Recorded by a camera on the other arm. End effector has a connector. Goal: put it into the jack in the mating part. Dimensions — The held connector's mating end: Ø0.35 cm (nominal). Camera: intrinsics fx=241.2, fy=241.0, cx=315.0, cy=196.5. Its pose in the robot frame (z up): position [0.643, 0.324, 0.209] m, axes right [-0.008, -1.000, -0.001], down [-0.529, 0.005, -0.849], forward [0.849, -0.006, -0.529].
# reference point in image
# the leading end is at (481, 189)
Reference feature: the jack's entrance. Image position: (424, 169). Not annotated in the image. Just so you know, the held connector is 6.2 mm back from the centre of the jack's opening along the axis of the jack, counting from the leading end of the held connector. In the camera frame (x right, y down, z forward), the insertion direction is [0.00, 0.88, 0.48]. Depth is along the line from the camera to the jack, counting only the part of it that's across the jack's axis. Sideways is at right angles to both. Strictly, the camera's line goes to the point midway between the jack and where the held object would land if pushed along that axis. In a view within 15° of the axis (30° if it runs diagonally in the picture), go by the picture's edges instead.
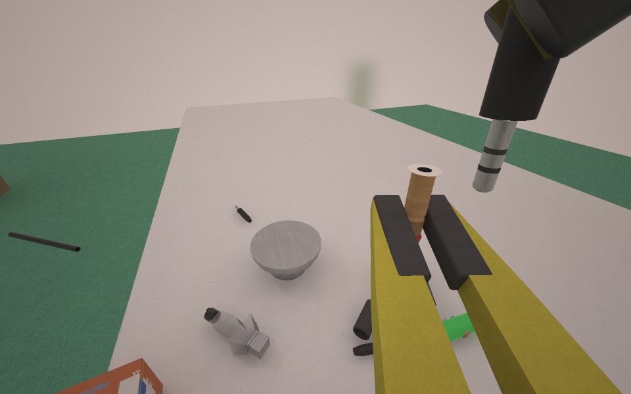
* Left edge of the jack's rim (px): (417, 168)
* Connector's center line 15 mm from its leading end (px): (508, 109)
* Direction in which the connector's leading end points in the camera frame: [0.04, 0.87, 0.48]
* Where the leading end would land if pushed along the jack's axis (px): (471, 215)
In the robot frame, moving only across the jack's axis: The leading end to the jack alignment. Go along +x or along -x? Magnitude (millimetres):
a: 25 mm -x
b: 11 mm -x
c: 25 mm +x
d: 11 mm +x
c
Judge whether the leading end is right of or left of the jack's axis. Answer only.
Right
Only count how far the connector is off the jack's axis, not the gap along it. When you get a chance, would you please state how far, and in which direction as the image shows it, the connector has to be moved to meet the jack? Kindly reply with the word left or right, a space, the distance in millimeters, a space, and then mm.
left 13 mm
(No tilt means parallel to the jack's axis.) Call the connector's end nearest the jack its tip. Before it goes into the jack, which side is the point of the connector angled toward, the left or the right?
It's angled toward the right.
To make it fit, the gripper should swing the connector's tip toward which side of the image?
Left
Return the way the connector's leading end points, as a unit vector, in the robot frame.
[-0.05, -0.04, -1.00]
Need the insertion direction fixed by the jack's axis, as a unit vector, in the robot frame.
[-0.05, 0.00, -1.00]
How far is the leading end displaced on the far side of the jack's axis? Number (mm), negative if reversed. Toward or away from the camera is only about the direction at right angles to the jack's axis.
-22
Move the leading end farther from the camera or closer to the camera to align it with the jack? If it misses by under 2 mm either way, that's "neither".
Farther
